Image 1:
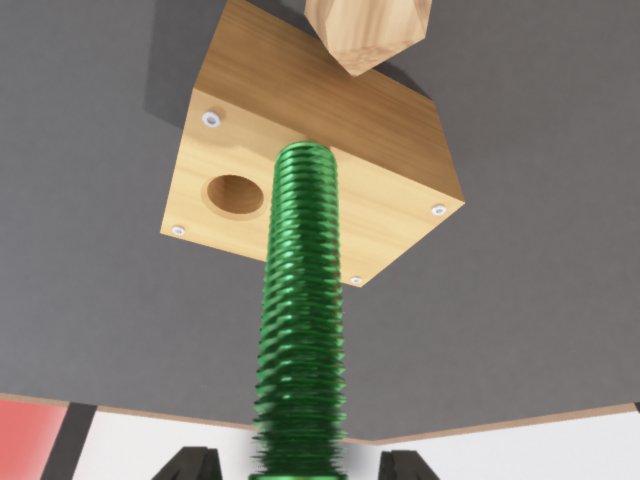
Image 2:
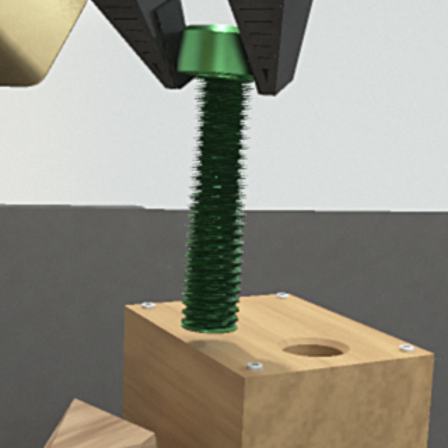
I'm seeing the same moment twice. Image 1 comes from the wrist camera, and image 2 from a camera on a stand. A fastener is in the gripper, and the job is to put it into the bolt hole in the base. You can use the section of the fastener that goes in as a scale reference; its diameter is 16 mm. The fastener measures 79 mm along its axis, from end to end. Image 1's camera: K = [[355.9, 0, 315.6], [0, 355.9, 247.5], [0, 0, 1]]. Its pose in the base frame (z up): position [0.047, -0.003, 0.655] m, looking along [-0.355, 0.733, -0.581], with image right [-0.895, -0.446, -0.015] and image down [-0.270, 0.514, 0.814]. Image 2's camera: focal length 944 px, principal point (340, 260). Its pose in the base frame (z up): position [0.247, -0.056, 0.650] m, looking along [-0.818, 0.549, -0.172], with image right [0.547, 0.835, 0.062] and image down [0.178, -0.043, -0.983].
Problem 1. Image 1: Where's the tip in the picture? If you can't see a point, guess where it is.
(306, 164)
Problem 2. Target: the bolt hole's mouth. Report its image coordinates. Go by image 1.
(235, 199)
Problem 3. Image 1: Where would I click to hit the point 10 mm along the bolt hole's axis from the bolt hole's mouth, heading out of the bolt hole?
(229, 225)
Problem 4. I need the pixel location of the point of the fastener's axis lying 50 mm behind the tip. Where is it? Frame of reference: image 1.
(301, 367)
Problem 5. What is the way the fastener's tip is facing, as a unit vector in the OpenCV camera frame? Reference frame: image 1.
[0.00, -0.84, 0.54]
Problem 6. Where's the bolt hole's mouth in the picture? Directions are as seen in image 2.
(313, 346)
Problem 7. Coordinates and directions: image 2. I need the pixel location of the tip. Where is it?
(209, 328)
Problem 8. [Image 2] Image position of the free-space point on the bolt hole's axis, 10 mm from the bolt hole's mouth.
(315, 311)
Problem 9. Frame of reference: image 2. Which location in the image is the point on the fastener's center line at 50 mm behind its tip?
(221, 141)
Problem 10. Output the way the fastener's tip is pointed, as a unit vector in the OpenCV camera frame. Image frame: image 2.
[-0.08, 0.99, 0.12]
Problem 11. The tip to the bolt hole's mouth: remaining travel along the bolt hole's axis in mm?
4.7 mm
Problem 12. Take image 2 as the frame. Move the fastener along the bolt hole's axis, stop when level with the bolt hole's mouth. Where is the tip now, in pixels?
(208, 345)
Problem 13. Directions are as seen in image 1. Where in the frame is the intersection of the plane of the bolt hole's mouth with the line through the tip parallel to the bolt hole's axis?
(306, 151)
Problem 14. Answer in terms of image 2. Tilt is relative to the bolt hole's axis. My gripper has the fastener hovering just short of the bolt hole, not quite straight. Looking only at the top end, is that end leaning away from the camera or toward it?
Away from the camera.
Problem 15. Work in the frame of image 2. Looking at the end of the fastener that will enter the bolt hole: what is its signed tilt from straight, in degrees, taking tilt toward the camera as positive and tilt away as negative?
3°
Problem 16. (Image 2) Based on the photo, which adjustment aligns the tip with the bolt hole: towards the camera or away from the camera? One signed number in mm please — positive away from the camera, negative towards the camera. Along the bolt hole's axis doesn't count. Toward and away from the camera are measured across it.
2.7
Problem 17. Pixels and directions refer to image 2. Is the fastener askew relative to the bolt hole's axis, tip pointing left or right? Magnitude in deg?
Left, 1 deg
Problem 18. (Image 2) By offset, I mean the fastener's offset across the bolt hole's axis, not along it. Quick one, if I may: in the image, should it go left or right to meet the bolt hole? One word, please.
right
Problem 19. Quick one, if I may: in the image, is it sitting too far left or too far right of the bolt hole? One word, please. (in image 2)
left
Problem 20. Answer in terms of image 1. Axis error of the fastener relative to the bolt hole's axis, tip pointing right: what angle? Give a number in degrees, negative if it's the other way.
-1
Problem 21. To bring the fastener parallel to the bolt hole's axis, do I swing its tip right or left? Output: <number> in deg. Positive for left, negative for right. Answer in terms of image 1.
-1
